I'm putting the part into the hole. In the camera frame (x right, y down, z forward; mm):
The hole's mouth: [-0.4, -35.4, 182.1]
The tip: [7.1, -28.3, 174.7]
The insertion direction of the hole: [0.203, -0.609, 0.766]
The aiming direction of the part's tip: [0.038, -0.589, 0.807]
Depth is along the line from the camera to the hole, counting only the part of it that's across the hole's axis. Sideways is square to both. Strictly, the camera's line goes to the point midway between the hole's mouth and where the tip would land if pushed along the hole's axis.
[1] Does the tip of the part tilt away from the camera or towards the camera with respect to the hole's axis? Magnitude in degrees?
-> 5.3° away
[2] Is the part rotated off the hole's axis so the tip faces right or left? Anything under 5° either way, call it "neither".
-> left
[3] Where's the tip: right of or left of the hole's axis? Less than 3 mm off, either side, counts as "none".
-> right
